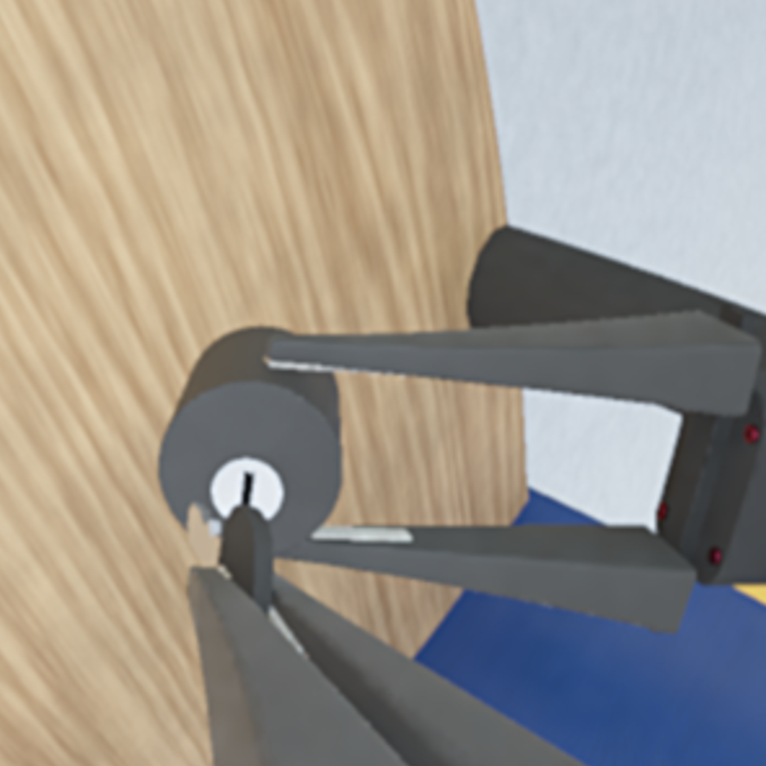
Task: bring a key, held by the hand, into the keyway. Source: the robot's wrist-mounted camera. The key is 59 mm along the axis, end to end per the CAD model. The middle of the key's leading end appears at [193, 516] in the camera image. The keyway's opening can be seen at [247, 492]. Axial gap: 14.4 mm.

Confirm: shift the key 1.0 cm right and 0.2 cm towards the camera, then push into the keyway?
Not yet. Tilt the key's rear end 14 degrees left and 12 degrees away from the camera, pivoting on its tip. Then make that move, and guide it straight in.
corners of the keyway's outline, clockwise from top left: [243, 470], [255, 472], [250, 513], [238, 511]
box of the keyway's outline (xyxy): [238, 470, 255, 513]
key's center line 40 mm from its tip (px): [233, 578]
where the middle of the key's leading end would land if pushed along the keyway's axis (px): [201, 489]
